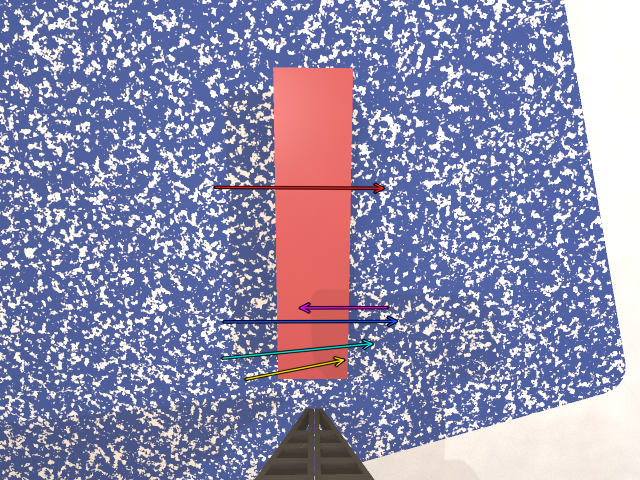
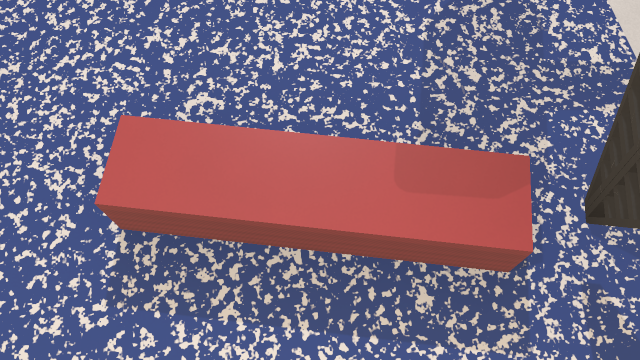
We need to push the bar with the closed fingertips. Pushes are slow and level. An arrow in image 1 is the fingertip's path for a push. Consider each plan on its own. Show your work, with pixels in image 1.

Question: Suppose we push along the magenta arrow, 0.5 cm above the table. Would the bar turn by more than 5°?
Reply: Center of mass: (313, 231)
Path: (387, 307) to (300, 307)
Looking along the push, its line passes 3.8 cm left of the center of mass.
Pushing on the left turns it clockwise.
Answer: Yes

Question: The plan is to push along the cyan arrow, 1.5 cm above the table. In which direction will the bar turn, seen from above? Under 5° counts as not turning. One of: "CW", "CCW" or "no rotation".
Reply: Center of mass: (313, 231)
Path: (222, 358) to (371, 343)
Looking along the push, its line passes 5.3 cm right of the center of mass.
Pushing on the right turns it counterclockwise.
Answer: CCW

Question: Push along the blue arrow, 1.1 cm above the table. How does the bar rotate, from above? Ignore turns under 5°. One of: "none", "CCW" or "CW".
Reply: Center of mass: (313, 231)
Path: (223, 321) to (396, 321)
Looking along the push, its line passes 4.2 cm right of the center of mass.
Pushing on the right turns it counterclockwise.
Answer: CCW
